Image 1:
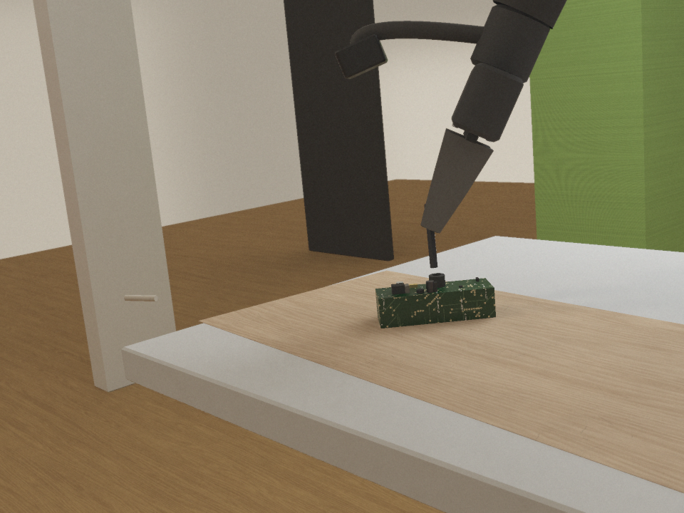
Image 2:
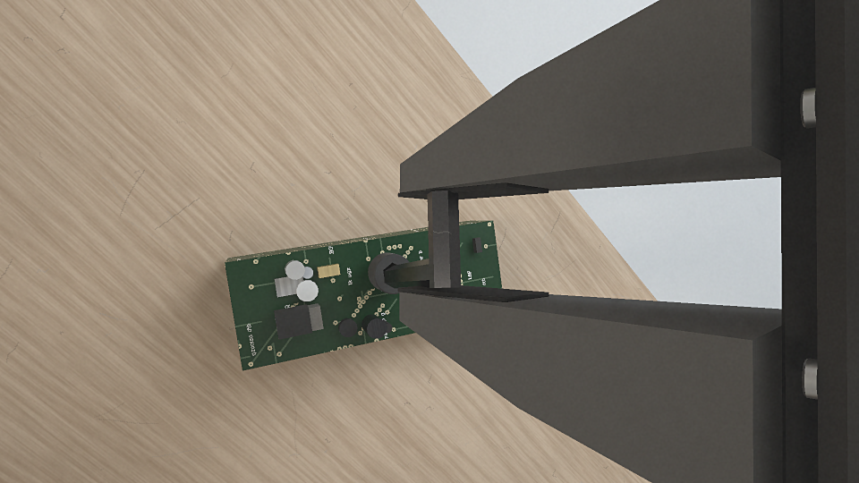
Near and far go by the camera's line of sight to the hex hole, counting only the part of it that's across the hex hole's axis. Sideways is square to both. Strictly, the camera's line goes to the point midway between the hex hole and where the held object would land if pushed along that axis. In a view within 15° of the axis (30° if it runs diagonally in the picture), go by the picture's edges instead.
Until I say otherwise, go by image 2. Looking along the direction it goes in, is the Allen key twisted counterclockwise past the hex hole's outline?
No.

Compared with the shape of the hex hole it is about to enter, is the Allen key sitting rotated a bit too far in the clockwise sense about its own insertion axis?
Yes

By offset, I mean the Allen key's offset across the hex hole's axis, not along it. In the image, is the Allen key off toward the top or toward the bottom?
Bottom

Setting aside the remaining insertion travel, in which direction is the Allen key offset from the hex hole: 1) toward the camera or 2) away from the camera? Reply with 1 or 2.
1

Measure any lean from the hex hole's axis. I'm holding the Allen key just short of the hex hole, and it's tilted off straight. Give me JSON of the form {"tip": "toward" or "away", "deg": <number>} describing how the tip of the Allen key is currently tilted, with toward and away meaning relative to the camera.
{"tip": "away", "deg": 4}

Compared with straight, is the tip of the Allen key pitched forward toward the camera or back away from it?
The tip is pitched back away from the camera.

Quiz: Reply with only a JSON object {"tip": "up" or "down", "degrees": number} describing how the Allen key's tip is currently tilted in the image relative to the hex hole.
{"tip": "down", "degrees": 6}

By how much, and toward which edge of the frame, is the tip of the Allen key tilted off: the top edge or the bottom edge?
6° toward the bottom edge
